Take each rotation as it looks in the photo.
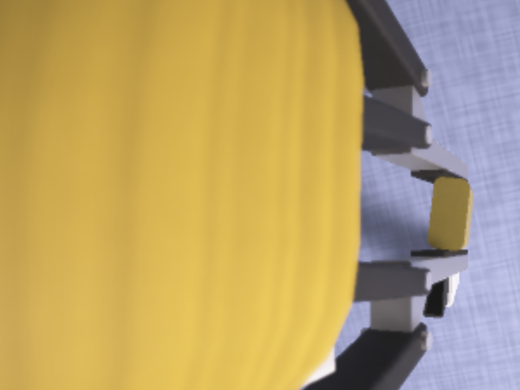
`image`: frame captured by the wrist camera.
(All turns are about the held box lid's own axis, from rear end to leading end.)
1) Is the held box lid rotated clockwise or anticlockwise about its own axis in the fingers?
clockwise
